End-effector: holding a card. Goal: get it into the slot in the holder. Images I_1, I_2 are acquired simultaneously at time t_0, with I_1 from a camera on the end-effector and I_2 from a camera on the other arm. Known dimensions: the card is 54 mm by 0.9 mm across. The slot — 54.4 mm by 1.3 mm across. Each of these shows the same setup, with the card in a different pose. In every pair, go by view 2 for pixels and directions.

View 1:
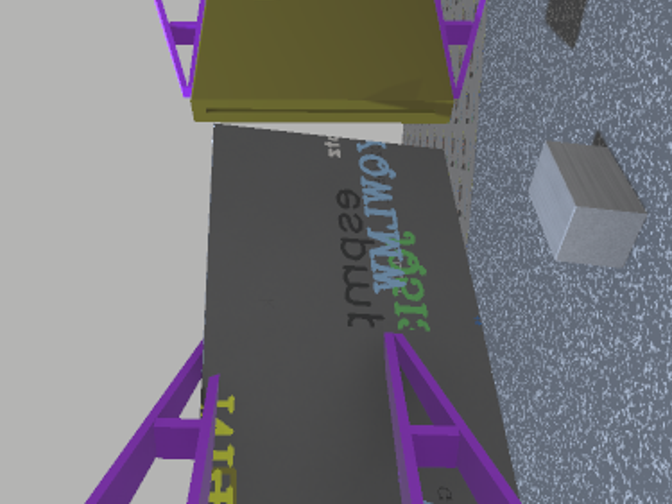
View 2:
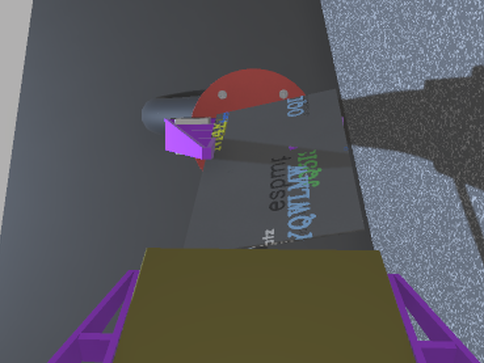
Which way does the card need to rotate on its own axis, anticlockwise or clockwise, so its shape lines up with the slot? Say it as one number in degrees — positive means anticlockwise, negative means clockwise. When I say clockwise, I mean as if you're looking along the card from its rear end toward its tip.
15
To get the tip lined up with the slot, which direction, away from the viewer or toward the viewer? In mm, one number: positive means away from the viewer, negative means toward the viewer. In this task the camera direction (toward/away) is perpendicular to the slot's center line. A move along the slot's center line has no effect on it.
-2
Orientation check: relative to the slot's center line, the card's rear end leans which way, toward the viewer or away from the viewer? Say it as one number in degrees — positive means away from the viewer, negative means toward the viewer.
-3
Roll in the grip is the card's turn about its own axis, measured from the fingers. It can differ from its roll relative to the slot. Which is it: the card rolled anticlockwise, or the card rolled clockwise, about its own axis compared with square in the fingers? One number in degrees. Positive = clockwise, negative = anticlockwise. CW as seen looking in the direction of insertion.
15
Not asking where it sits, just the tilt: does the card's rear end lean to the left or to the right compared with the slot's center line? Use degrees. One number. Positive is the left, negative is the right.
-3
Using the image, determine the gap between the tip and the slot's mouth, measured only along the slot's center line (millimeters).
9

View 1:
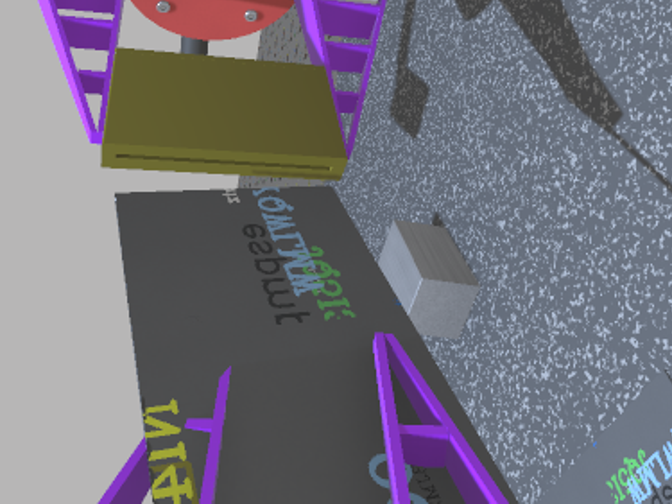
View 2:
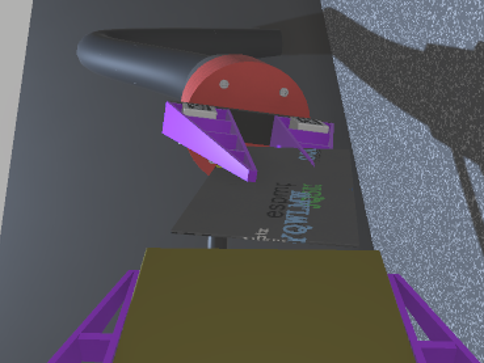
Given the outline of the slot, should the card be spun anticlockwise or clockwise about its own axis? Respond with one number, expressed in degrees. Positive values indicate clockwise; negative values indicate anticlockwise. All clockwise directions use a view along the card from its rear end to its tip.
-1
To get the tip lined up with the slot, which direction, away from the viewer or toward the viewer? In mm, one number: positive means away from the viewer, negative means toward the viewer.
0
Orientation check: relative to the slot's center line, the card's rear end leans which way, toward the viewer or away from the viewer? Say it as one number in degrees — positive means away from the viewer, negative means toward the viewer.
13
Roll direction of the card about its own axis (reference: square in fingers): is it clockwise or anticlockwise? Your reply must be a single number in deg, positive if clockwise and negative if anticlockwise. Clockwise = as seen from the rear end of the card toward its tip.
11
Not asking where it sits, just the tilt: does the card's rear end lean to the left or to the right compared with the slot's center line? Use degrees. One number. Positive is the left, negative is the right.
-9
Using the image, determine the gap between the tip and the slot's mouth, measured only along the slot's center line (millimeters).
9

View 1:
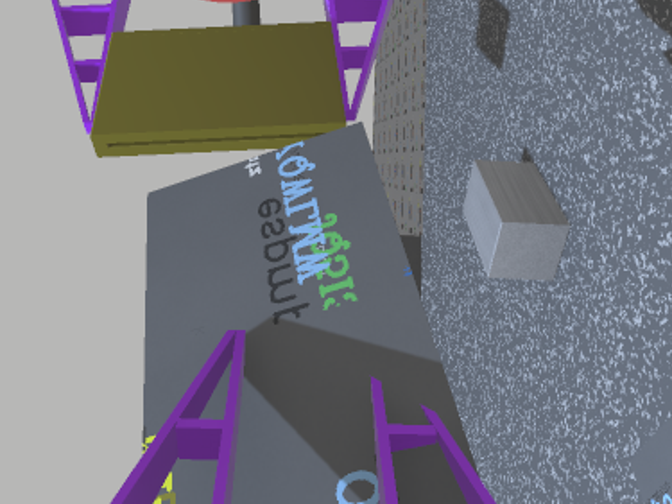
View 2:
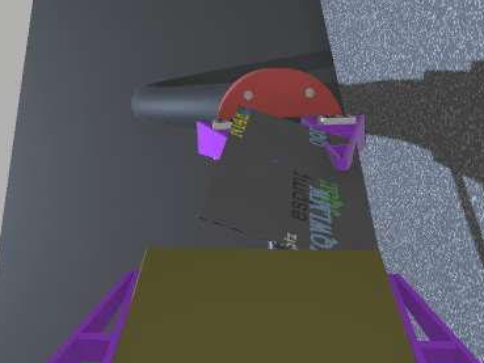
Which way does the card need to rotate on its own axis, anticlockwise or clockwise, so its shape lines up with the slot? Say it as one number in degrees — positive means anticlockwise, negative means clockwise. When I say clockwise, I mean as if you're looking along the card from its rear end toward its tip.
-17
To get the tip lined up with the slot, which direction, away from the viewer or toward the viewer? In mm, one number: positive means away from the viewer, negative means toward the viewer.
-1
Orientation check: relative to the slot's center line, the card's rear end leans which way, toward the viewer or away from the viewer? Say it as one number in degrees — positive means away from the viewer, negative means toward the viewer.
4
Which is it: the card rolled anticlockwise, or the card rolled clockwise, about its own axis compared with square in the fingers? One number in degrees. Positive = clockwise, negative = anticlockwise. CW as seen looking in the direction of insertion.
-17
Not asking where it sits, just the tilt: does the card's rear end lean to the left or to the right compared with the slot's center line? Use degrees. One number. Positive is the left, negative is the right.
-5
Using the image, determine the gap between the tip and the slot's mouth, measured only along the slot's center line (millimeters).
7

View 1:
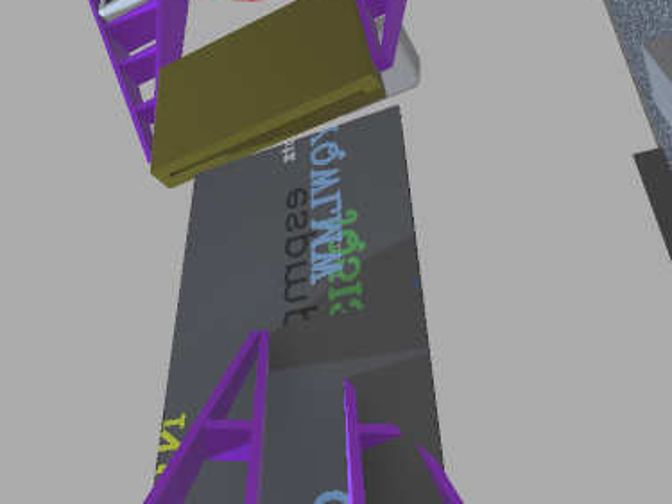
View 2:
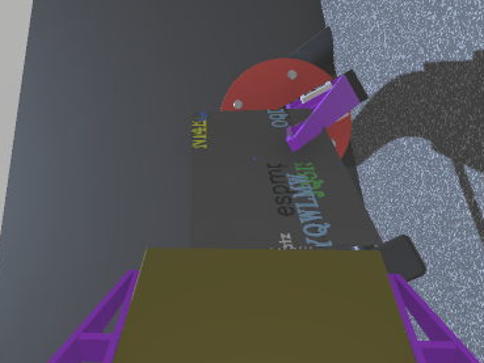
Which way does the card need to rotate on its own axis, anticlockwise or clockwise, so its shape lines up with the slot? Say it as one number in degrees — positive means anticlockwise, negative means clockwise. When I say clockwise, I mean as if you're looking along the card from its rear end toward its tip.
-2
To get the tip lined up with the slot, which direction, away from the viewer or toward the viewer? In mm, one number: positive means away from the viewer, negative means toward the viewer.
-1
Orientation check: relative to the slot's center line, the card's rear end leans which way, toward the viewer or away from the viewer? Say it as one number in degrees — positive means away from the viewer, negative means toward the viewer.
-1
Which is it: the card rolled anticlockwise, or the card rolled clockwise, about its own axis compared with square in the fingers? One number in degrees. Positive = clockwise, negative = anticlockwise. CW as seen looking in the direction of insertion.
-30
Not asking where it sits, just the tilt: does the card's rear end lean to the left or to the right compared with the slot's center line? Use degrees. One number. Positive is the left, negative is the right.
7
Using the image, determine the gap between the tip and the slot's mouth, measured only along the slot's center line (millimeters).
6
